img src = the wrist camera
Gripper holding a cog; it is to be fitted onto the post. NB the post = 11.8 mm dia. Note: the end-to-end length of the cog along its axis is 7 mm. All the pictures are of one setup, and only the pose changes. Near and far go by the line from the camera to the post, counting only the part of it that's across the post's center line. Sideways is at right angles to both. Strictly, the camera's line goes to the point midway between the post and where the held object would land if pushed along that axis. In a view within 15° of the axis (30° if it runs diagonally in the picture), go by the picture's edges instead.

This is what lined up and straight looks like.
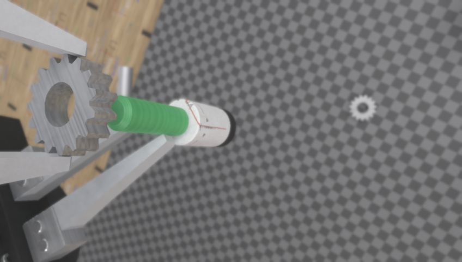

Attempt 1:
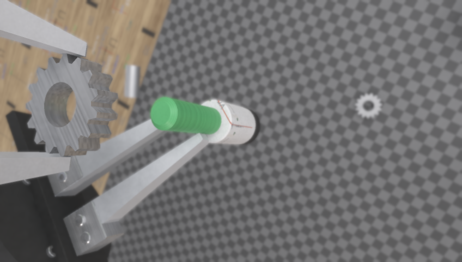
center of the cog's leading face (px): x=81, y=107
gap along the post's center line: 25.8 mm

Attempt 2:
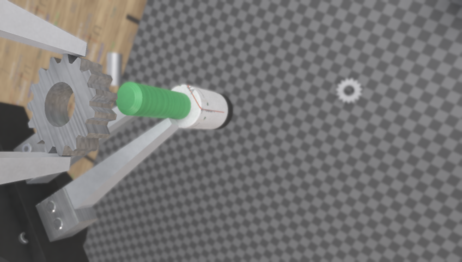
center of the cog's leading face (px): x=82, y=107
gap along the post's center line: 20.9 mm

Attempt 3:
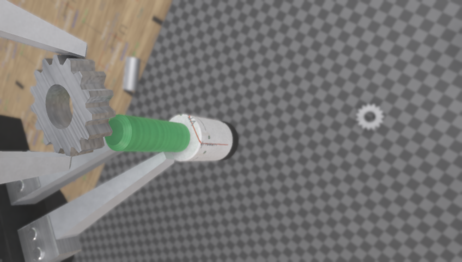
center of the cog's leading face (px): x=82, y=105
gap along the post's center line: 10.9 mm

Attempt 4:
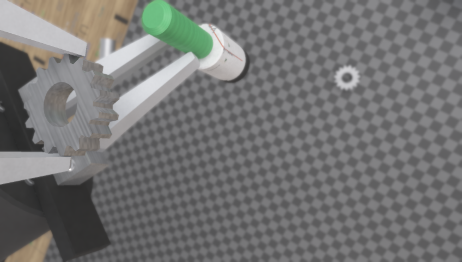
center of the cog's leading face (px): x=81, y=107
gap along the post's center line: 17.0 mm

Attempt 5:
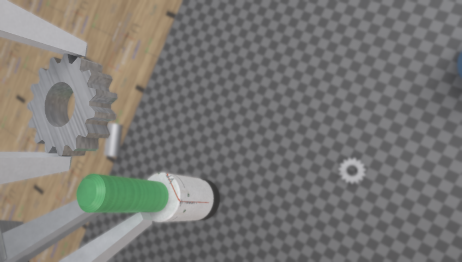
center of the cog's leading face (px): x=82, y=107
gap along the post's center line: 8.3 mm

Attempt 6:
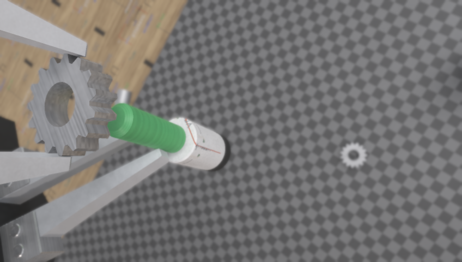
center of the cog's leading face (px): x=82, y=107
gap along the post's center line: 13.3 mm

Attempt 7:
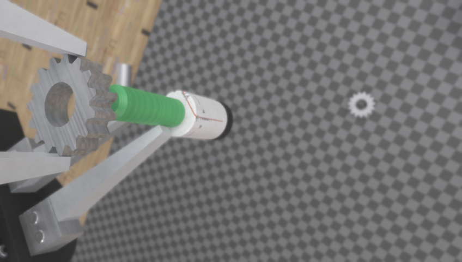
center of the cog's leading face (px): x=82, y=107
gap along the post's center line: 11.5 mm
